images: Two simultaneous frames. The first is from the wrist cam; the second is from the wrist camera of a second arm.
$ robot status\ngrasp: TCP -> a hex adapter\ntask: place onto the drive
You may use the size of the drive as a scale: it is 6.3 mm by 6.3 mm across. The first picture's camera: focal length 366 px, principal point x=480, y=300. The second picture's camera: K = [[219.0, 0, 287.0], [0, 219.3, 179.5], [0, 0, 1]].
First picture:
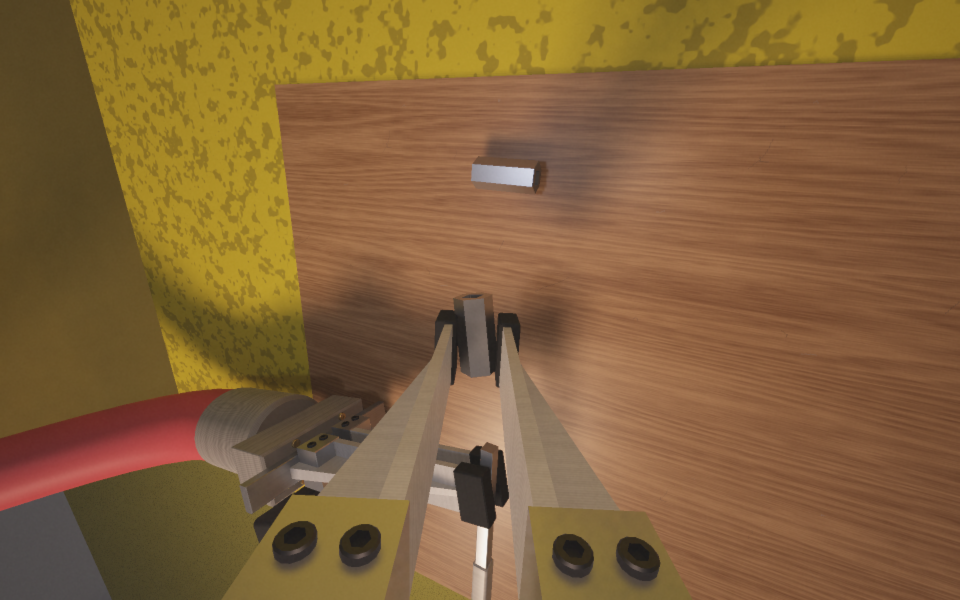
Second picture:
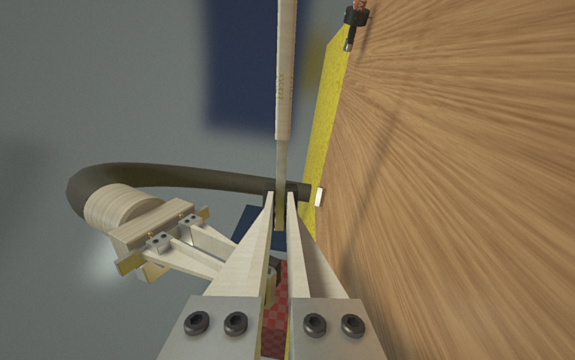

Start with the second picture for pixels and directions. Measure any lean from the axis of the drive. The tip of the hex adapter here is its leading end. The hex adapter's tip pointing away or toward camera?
away
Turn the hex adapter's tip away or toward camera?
toward
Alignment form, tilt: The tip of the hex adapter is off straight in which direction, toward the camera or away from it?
The tip is off straight by 8° away from the camera.
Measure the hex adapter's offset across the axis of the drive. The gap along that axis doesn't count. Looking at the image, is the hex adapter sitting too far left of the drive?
Yes
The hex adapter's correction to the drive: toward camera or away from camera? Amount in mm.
Away from camera, 2 mm.
